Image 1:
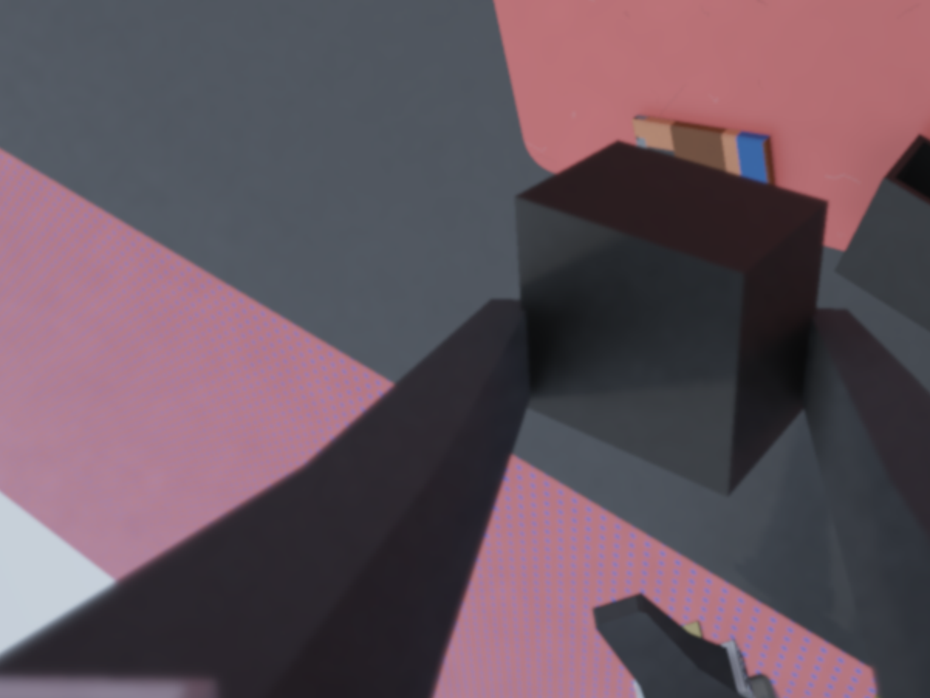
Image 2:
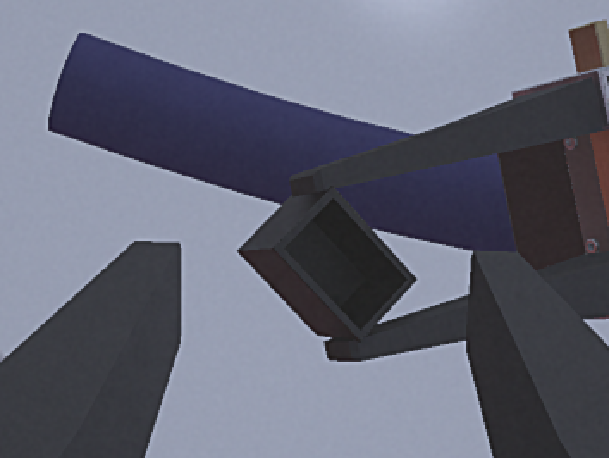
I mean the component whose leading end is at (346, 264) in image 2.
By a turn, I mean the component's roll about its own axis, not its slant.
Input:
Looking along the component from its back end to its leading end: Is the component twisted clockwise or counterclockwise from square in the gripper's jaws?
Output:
Clockwise
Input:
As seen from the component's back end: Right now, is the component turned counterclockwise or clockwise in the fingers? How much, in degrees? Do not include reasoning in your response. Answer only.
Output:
Clockwise, 31.8 degrees
